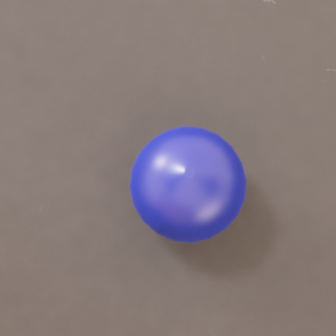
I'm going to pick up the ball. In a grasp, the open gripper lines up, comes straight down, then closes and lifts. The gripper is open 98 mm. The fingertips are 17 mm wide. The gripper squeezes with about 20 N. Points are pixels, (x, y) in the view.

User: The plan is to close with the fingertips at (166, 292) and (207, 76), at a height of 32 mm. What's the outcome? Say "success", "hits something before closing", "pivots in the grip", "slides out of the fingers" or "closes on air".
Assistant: success
